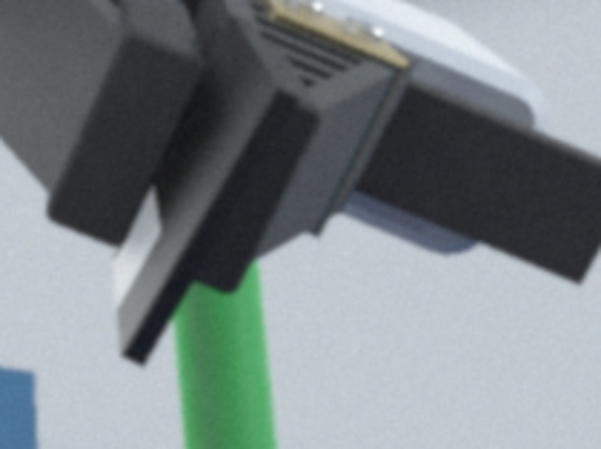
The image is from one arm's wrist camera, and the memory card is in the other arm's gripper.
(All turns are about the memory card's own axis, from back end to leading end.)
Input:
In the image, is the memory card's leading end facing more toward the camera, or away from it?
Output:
Toward
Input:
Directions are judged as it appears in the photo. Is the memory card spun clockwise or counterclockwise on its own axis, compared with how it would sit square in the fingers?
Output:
Clockwise
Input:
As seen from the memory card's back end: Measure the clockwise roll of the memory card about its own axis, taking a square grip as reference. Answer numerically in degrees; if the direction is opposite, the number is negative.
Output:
-4
